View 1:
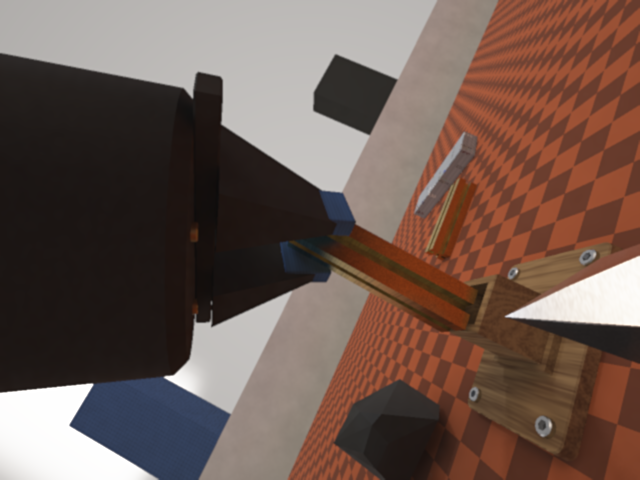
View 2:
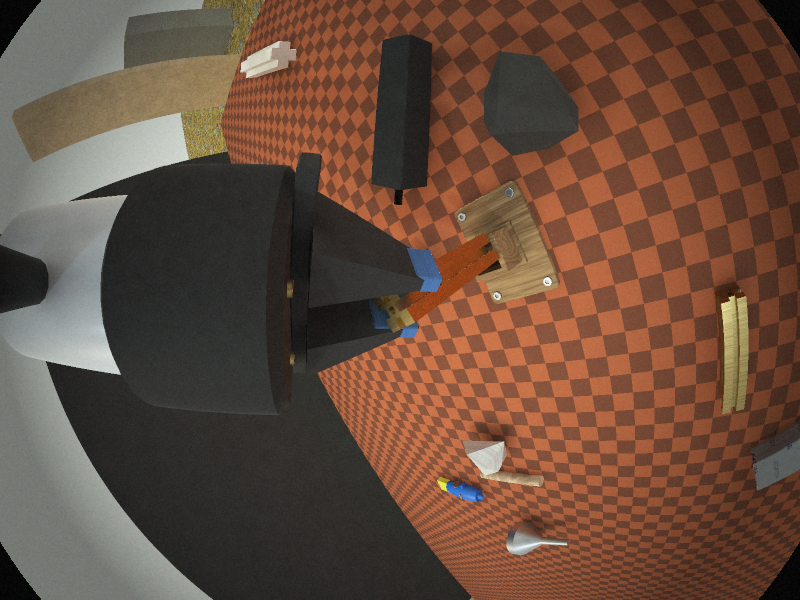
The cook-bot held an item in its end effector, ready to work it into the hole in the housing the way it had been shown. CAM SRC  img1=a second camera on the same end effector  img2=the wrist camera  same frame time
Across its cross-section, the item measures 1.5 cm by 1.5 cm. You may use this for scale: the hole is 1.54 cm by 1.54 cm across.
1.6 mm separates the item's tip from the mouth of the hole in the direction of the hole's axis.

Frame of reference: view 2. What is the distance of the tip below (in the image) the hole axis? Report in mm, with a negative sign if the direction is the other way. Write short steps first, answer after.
Tip at (482, 251), hole at (484, 258)
Gap along the axis ≈ 1.6 mm
Pushed straight in, it lands at (483, 250)
Its miss has a component of 7.3 px toward the top of the picture
Scale that way ≈ 1.92 px/mm
Offset = 7.3 / 1.92 = 3.8 mm
Final answer: -3.8
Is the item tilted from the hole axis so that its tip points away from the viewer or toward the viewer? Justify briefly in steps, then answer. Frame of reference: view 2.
If it were straight, the item would be seen about 32° from end-on
It's seen about 34° from end-on
Its back end leans 34 - 32 = 2° away from the viewer, so its tip points toward the viewer
Final answer: toward
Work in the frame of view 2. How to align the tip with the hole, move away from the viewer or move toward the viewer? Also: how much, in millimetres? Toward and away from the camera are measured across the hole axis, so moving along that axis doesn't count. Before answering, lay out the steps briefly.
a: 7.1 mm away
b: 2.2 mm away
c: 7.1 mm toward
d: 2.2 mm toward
View 2: tip at (482, 251), hole at (484, 258)
View 1: tip at (459, 312), hole at (469, 304)
Let g be the gap along the axis, d the offset away from view 2's camera, and s the offset downward in view 2
s ≈ -3.8 mm
In view 2 it looks -1.1 mm out along the axis: 0.53 g + 0.85 d + 0.02 s = -1.1
In view 1 it looks 1.7 mm out along the axis: 0.91 g - 0.38 d + 0.15 s = 1.7
Solving: g = 1.6 mm, d = -2.2 mm
Final answer: b
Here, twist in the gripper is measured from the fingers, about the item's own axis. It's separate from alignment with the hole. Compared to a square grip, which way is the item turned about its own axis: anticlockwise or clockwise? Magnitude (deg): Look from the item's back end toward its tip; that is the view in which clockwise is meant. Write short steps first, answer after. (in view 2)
Across its tip, its midline runs from (474, 238) to (489, 263)
Square in the fingers, that would run from (470, 243) to (493, 259)
So it's rolled about 27° clockwise
Final answer: 27 degrees clockwise
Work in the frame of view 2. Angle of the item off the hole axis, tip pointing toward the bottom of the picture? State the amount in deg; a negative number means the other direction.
-3
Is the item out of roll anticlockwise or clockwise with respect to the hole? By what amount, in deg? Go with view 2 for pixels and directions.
8 degrees anticlockwise
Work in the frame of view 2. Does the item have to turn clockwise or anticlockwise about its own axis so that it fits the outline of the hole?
clockwise
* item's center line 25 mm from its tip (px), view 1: (397, 278)
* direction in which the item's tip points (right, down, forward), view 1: [0.87, 0.48, -0.07]
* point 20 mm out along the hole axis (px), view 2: (464, 269)
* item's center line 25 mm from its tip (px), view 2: (456, 268)
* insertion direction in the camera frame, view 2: [0.68, -0.37, 0.64]
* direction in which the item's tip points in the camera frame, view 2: [0.67, -0.43, 0.61]
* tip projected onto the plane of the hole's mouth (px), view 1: (463, 314)
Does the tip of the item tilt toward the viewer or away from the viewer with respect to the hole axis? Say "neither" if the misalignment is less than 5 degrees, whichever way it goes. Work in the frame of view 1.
neither
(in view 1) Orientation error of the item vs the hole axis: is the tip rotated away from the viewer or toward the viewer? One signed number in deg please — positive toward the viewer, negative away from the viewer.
-1
